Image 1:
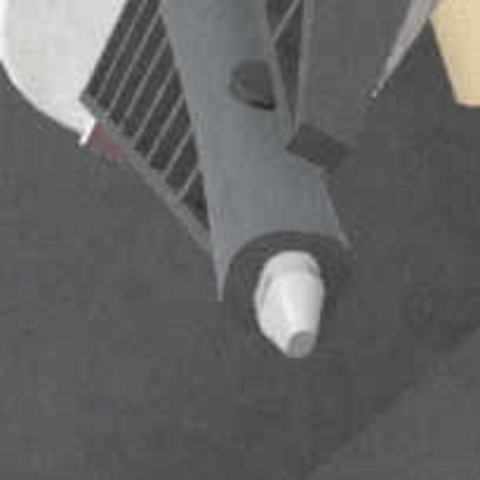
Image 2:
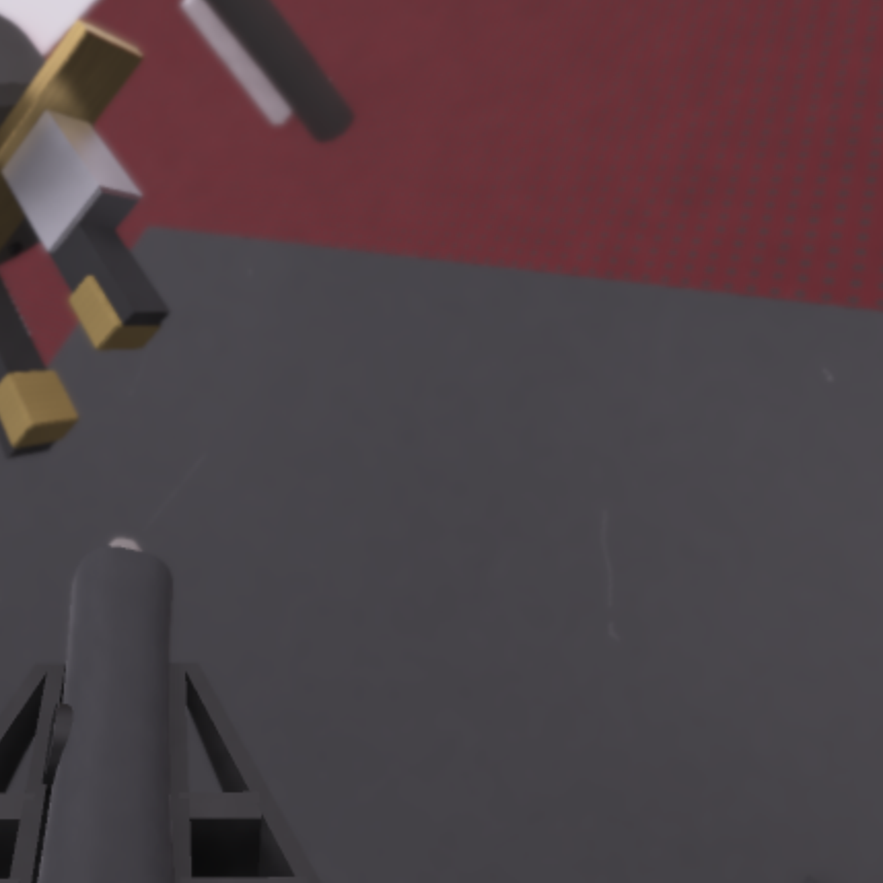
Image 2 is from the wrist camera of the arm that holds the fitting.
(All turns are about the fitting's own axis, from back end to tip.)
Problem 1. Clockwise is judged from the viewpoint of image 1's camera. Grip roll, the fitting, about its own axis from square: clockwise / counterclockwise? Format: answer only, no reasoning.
counterclockwise
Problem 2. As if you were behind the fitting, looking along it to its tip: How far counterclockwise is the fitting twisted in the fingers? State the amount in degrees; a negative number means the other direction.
-15.5
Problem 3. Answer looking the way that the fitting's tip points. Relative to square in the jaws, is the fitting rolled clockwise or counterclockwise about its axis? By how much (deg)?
clockwise, 15.5 deg
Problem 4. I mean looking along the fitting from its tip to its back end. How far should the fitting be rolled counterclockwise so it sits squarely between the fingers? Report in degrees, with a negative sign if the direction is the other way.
-15.5
